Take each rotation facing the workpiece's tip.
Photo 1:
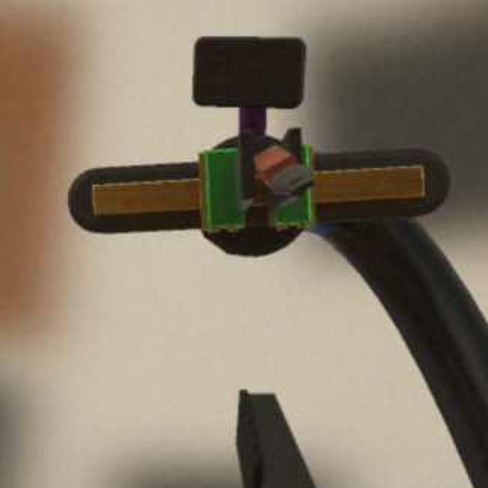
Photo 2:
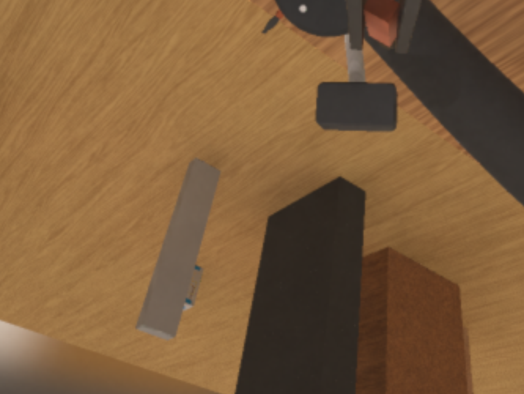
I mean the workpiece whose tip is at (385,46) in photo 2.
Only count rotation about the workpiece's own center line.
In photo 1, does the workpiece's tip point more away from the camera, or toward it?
toward

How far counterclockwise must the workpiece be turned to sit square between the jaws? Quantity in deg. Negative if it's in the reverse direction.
-26

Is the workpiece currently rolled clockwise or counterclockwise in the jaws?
counterclockwise
